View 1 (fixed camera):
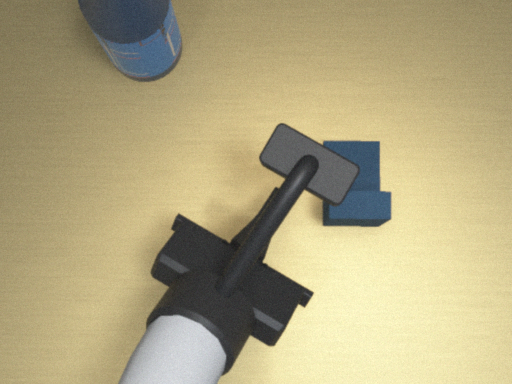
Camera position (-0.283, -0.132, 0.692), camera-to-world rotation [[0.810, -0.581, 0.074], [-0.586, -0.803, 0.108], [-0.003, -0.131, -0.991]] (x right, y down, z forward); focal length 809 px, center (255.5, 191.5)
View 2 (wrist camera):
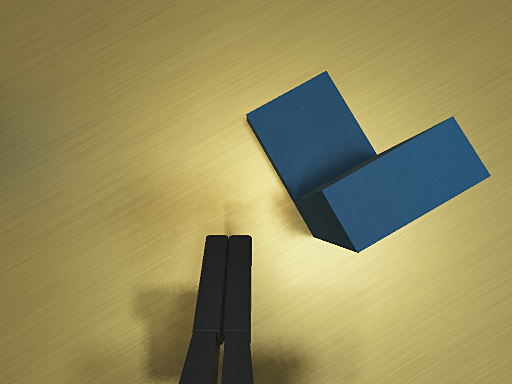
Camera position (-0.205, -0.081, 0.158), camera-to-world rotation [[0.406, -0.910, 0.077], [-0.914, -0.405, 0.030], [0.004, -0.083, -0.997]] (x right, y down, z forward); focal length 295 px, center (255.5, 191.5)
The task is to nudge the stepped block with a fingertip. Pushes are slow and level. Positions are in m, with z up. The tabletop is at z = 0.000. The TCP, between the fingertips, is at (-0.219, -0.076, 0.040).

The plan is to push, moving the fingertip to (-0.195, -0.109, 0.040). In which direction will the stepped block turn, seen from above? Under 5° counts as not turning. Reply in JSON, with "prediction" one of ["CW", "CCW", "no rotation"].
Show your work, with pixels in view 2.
The push goes from (229, 243) to (328, 220).
In view 2, it goes mostly right.
The center of mass is at (348, 175). Projected to the push's height, it's at (358, 170).
The push's line passes below the center of mass.
Pushing right, below the center of mass, turns it counterclockwise.
Answer: {"prediction": "CCW"}

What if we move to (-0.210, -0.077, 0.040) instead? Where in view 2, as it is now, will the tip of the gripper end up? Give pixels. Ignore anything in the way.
(241, 225)

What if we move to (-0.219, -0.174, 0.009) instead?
(415, 319)

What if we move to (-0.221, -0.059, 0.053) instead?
(181, 232)
